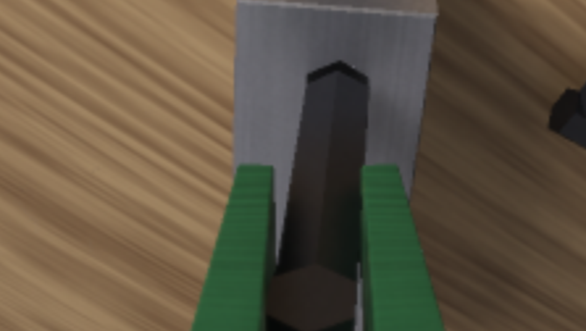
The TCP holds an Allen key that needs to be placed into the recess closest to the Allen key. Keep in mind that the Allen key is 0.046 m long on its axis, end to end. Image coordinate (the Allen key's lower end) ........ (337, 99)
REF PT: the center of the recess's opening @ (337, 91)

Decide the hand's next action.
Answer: Twist the Allen key 3.7 degrees clockwise, as seen from its back end. Then slide it straight in.
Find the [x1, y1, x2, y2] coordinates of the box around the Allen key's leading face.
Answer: [310, 74, 364, 123]
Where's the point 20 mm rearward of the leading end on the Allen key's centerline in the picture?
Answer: (327, 193)
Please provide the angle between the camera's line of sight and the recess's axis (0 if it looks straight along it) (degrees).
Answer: 32.2 degrees
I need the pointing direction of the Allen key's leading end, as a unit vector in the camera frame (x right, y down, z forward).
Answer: [0.08, -0.47, 0.88]
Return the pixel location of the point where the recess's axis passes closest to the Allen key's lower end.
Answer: (337, 98)
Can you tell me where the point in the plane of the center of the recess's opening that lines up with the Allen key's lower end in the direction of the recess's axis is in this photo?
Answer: (337, 91)
